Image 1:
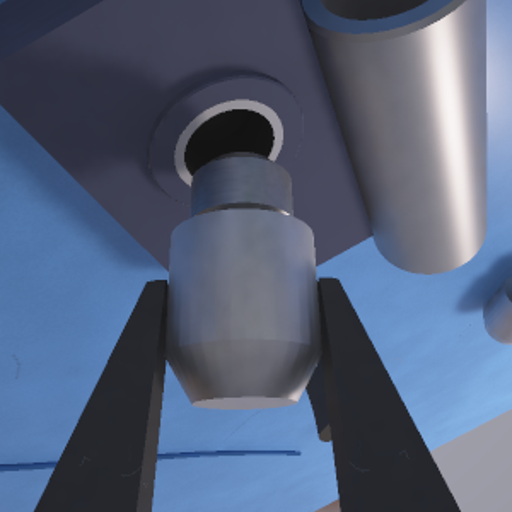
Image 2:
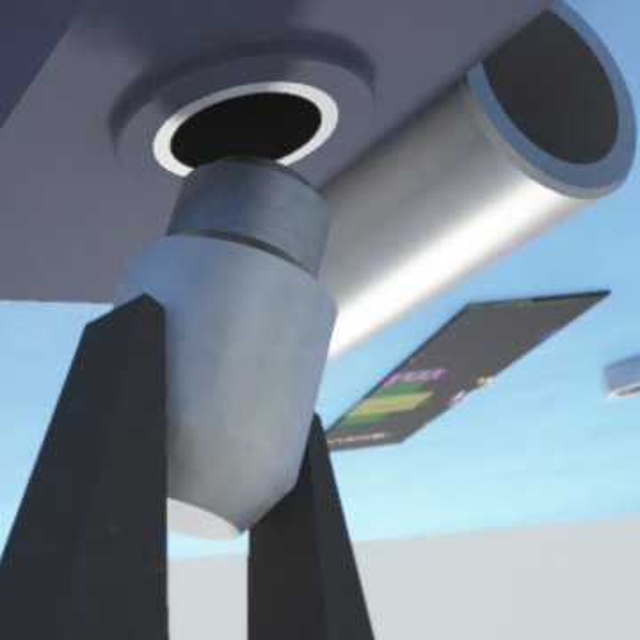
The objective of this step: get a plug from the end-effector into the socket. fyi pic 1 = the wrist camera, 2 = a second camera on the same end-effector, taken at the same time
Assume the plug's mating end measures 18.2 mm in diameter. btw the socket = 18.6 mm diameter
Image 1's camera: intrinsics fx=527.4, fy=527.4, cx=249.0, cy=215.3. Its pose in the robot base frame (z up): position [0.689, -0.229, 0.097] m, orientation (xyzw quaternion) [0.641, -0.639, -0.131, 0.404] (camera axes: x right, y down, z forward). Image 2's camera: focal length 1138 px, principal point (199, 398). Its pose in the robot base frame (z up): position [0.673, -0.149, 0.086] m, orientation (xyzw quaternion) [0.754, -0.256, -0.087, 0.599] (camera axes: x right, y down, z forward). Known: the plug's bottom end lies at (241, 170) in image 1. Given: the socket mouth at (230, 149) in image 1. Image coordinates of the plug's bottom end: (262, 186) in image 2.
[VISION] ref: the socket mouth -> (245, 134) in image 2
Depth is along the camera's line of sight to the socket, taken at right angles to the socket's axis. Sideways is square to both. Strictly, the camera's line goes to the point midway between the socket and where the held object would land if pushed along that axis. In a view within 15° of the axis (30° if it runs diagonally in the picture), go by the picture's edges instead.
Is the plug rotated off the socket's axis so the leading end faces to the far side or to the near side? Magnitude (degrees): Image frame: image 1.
near side, 11 deg

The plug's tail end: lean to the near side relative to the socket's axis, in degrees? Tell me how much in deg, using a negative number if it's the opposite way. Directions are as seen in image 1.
-11

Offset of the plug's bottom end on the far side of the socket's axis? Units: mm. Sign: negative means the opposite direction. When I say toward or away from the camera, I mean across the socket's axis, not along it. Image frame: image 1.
-1.0

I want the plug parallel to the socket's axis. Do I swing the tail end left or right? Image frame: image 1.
right

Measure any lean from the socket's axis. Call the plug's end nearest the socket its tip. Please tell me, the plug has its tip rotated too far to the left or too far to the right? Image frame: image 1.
Too far to the right.
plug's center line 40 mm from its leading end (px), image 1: (244, 398)
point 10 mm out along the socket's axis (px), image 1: (248, 182)
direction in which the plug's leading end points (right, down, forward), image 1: [-0.02, -0.90, 0.44]
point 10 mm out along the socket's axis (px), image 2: (261, 209)
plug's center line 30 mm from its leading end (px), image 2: (194, 422)
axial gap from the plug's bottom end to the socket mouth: 7.5 mm
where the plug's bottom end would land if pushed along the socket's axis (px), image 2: (250, 129)
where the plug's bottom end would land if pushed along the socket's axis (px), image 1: (228, 146)
